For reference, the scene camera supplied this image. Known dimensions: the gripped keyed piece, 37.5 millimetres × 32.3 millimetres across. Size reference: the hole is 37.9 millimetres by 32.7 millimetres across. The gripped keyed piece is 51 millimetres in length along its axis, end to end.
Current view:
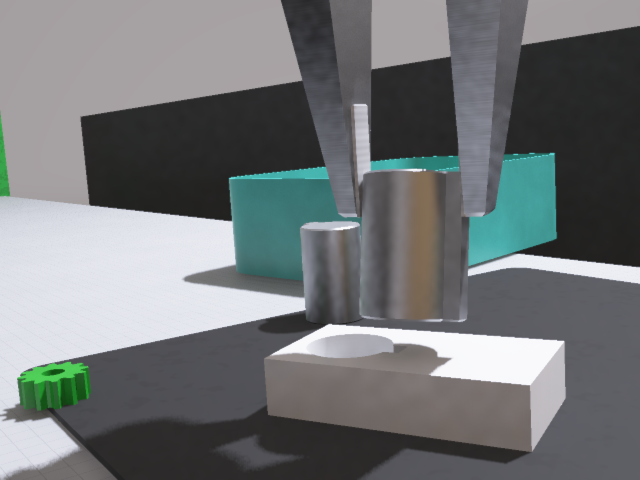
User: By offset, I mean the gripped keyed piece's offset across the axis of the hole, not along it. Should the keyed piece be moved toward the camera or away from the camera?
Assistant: away from the camera

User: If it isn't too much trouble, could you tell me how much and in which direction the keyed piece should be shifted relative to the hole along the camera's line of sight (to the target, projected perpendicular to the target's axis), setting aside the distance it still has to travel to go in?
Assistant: 12 mm away from the camera

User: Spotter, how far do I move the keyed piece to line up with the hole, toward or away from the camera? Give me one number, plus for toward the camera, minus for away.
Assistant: -12 mm

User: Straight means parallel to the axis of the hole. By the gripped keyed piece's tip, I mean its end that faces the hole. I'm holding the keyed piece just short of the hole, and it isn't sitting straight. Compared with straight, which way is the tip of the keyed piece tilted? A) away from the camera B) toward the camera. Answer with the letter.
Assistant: B

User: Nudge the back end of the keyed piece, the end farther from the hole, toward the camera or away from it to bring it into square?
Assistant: Toward the camera

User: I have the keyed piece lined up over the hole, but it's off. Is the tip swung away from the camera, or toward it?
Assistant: Toward the camera.

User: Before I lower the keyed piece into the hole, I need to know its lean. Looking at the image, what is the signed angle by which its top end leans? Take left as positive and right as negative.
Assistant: -5°

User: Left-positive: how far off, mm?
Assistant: -20 mm
